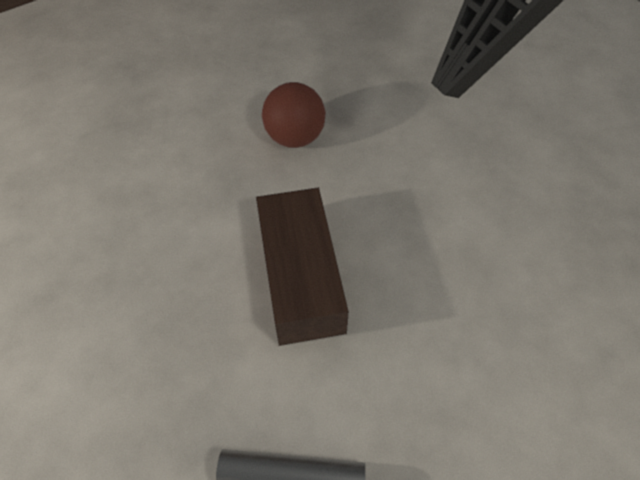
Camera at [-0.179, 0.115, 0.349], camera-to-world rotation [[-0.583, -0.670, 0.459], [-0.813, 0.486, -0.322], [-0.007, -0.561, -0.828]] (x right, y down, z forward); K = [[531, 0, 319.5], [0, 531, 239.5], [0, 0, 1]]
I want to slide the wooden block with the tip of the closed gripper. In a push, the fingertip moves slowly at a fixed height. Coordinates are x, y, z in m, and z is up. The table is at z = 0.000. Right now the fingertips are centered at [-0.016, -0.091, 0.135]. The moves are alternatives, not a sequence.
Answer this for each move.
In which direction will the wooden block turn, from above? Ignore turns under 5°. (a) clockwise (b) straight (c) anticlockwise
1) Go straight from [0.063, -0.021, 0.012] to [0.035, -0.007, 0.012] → b
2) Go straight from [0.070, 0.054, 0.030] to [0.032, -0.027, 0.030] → a
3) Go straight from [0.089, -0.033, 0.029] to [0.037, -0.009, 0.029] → b
